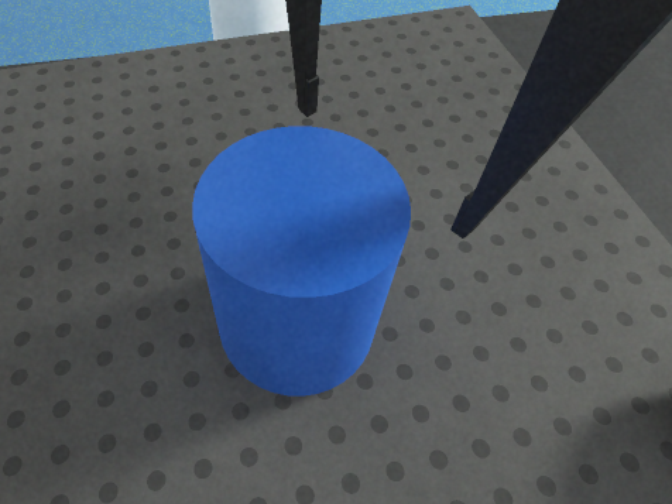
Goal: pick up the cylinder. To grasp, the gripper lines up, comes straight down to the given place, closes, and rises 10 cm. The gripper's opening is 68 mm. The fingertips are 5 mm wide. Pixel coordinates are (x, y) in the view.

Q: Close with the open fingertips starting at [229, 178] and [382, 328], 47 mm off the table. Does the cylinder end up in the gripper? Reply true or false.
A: true
